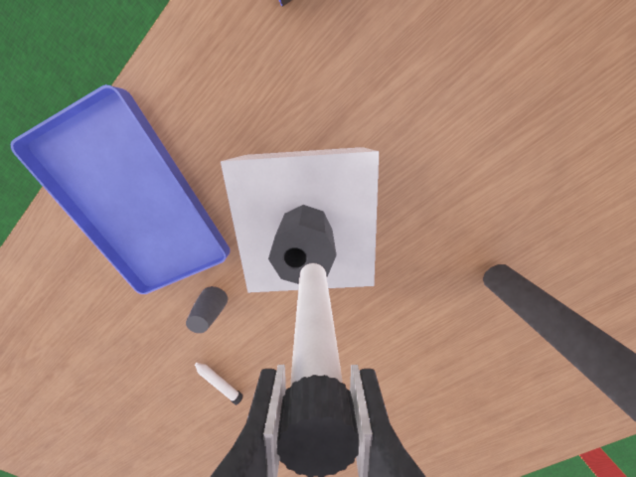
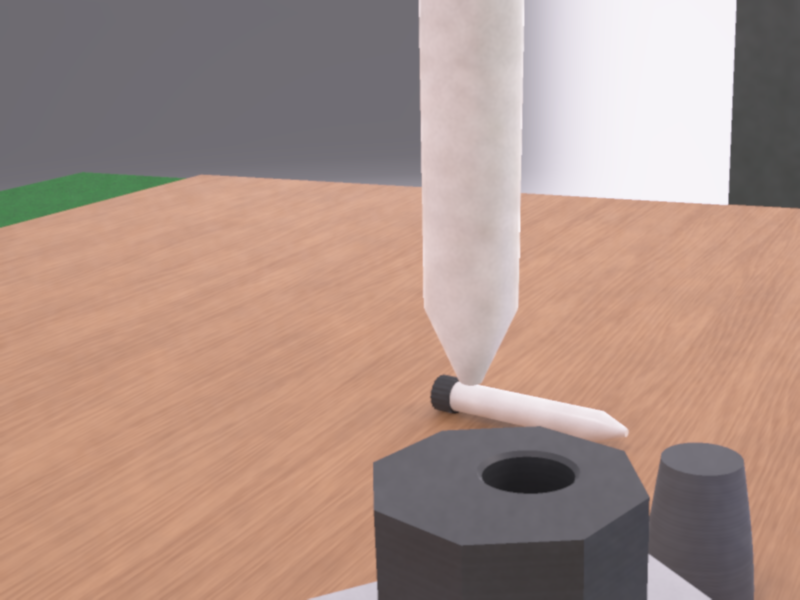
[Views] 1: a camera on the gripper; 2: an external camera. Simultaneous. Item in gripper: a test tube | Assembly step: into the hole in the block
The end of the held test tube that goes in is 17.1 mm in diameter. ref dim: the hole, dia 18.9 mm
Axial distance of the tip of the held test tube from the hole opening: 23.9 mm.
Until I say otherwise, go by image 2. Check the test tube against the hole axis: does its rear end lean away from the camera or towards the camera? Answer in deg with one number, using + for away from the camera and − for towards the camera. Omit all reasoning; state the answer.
-7

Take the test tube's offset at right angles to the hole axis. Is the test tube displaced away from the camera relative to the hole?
No

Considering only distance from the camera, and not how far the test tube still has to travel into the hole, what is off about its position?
It is too close to the camera

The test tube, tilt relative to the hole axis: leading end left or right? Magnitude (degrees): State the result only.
1° left

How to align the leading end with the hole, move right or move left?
right

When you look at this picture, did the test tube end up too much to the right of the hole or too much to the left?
left

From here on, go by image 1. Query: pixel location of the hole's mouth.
(295, 258)

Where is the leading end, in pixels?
(312, 266)

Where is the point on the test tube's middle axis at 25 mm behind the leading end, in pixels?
(313, 281)

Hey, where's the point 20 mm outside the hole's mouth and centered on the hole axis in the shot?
(293, 271)

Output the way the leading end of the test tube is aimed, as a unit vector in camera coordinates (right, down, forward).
[-0.03, -0.28, 0.96]

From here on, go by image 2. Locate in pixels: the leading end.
(470, 380)

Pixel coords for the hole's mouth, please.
(528, 471)

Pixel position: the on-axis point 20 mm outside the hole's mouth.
(527, 377)

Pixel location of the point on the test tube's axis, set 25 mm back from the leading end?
(471, 255)

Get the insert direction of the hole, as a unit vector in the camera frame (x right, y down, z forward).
[0.04, 0.96, 0.27]

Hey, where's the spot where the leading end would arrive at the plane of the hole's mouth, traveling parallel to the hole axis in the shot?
(473, 497)

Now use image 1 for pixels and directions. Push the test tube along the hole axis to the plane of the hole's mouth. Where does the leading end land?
(313, 251)

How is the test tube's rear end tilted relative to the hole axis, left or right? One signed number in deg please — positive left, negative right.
-1

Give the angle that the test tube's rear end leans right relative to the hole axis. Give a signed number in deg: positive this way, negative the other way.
1
